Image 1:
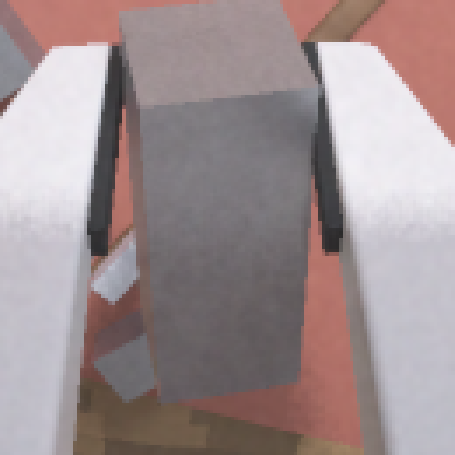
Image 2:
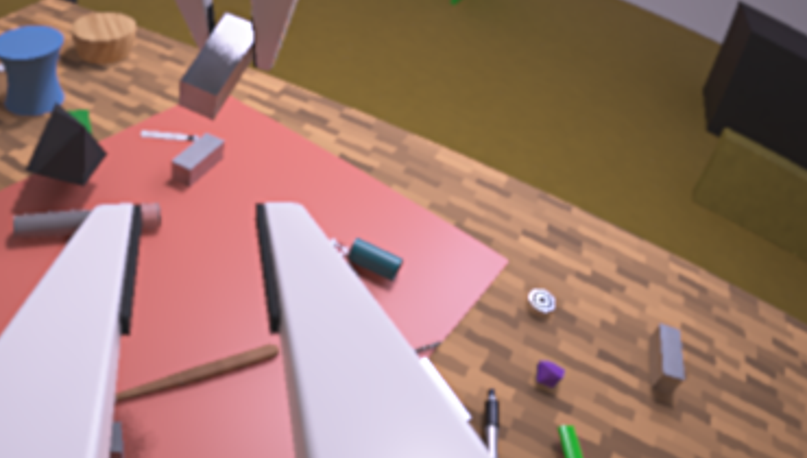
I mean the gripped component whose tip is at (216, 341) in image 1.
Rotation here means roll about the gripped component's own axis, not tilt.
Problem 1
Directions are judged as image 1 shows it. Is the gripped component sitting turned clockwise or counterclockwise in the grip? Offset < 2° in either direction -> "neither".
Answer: counterclockwise
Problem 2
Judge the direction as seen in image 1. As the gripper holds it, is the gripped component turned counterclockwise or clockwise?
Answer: counterclockwise
